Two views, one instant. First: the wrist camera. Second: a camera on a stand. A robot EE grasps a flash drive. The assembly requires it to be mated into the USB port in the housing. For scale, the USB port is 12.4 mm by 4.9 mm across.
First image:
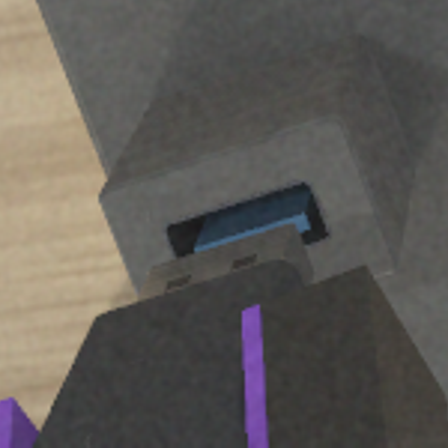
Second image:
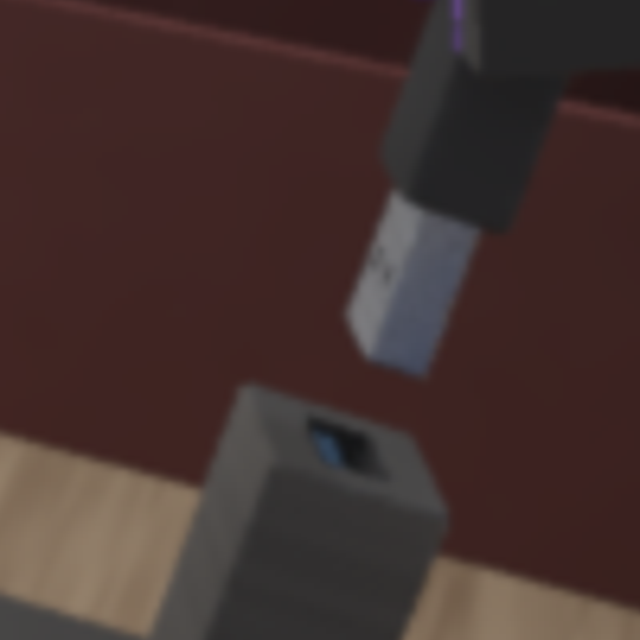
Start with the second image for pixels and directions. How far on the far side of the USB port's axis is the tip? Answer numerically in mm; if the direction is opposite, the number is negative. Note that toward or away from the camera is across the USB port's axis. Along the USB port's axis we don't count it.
0.0

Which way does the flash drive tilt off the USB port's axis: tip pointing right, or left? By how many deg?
right, 0.2 degrees
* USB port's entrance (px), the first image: (246, 232)
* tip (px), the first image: (232, 270)
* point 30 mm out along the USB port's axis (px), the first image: (185, 398)
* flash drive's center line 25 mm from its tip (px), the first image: (179, 419)
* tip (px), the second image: (385, 348)
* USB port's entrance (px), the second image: (345, 448)
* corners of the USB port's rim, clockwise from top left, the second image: (304, 414), (367, 434), (388, 482), (323, 462)
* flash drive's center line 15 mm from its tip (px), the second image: (456, 158)
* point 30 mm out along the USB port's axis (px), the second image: (490, 68)
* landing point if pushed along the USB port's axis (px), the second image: (346, 448)
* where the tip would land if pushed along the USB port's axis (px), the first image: (246, 231)

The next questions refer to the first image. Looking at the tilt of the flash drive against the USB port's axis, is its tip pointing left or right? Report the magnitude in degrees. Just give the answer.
left, 0.1 degrees
